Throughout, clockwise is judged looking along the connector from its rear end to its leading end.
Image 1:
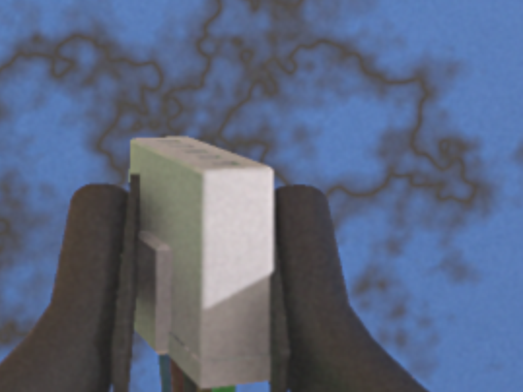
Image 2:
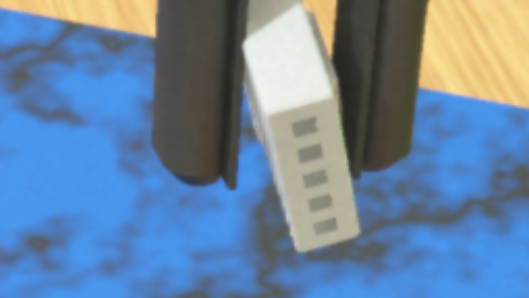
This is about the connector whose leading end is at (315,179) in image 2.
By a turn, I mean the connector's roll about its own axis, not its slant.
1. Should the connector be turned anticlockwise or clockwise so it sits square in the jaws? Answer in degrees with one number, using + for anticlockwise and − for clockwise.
18.4
